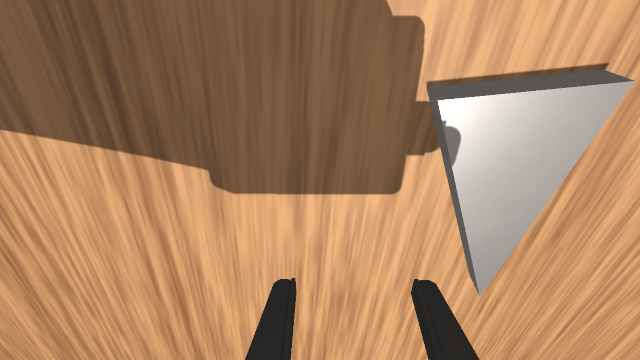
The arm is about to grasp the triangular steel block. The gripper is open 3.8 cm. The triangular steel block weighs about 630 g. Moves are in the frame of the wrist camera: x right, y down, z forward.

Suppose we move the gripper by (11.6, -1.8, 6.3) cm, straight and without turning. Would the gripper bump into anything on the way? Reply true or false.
true

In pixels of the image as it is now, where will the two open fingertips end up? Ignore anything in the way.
(525, 212) and (598, 212)
